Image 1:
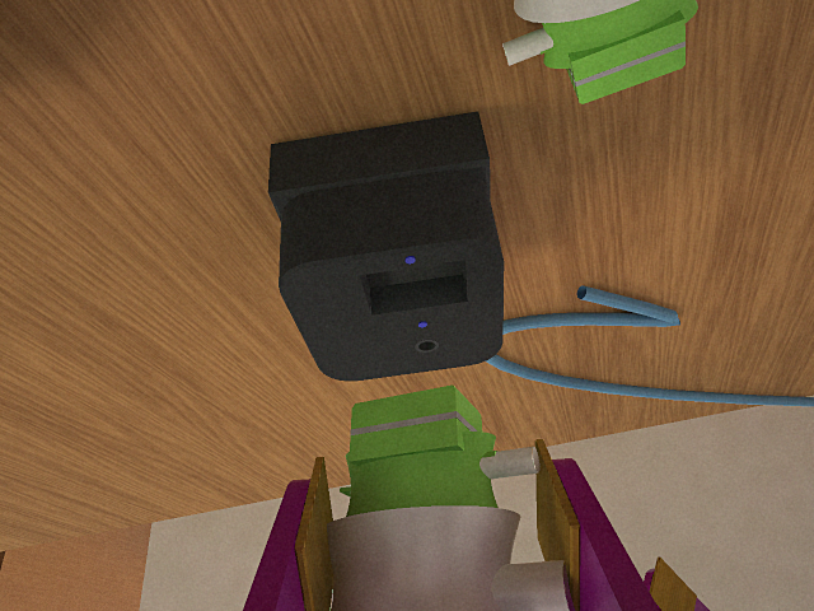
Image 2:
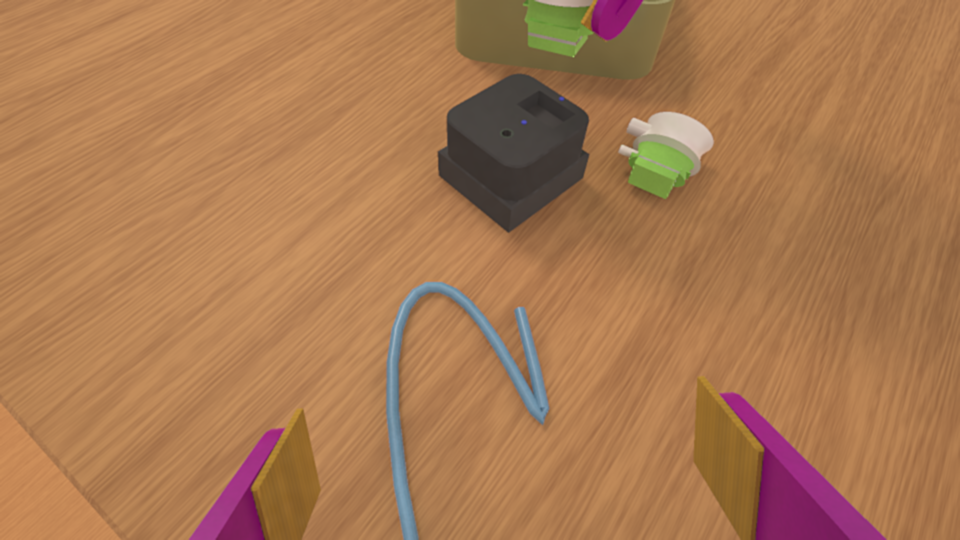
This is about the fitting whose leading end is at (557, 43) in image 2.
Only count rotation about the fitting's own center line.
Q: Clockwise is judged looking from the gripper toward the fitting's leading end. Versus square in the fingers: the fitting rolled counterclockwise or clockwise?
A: counterclockwise
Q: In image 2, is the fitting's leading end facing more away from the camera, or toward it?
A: away
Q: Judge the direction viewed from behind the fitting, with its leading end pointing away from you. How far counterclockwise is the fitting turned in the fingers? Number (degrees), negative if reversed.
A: 21.8
